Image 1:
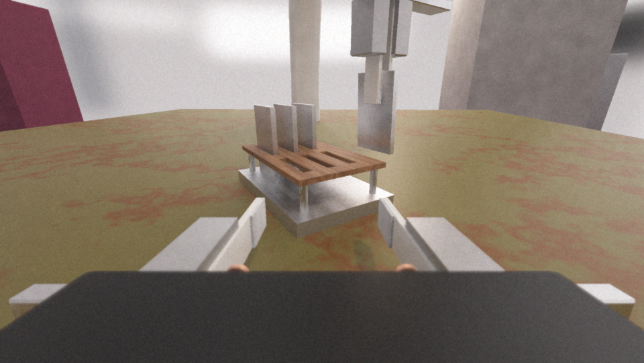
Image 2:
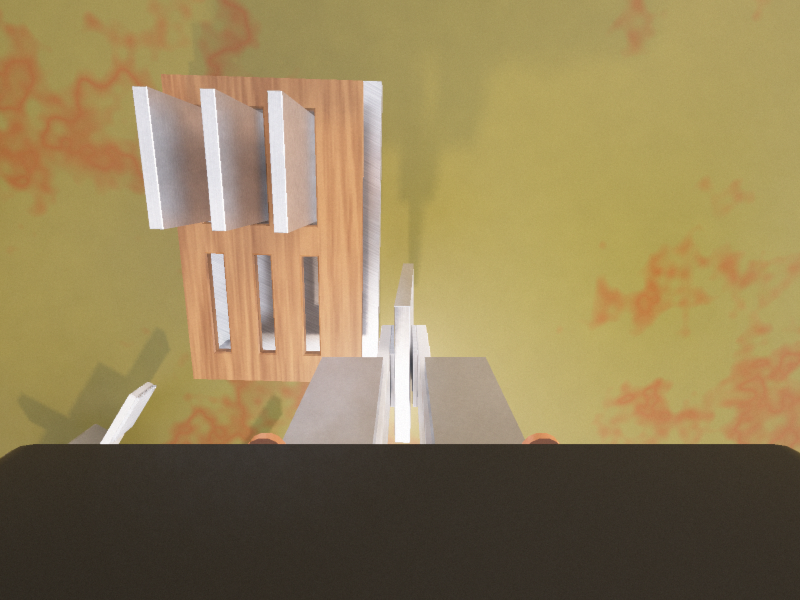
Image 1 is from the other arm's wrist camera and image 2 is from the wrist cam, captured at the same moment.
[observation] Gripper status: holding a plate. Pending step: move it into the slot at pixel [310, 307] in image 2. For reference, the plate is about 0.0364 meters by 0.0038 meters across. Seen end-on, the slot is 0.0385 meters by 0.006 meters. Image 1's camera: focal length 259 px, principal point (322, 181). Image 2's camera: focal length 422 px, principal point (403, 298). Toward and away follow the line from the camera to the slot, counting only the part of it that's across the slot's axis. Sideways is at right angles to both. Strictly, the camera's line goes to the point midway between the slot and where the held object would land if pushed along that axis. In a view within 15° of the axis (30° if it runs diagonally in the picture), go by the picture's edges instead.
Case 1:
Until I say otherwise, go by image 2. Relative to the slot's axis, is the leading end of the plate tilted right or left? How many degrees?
Right, 2°
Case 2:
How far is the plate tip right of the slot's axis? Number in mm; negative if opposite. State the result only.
35
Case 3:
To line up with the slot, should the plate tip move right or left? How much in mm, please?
Left, 35 mm
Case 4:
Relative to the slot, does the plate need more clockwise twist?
Yes.
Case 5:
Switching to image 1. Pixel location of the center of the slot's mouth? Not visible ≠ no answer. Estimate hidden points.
(336, 156)
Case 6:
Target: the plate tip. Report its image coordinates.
(374, 149)
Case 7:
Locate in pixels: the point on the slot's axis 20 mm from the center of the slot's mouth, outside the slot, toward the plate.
(336, 129)
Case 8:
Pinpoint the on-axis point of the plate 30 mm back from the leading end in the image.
(375, 111)
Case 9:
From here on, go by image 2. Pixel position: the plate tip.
(408, 310)
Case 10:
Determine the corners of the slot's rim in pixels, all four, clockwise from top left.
(301, 256), (317, 256), (319, 354), (304, 354)
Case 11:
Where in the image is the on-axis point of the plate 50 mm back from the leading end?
(403, 364)
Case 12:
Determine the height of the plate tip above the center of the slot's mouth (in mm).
0 mm
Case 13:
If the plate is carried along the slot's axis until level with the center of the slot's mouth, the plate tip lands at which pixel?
(408, 310)
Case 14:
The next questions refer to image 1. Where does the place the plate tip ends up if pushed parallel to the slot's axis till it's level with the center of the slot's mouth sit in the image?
(374, 150)
